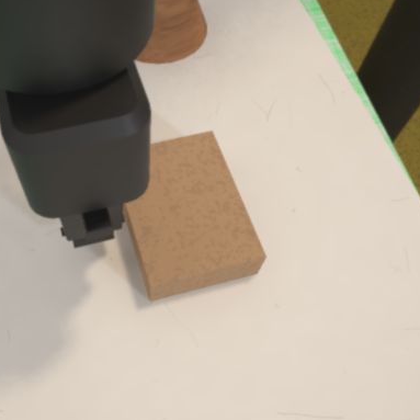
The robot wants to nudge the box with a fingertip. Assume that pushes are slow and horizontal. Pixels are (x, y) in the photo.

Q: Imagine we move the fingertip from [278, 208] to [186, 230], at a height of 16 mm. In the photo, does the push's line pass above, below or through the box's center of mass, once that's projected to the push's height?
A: Below it

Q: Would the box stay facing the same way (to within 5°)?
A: No.
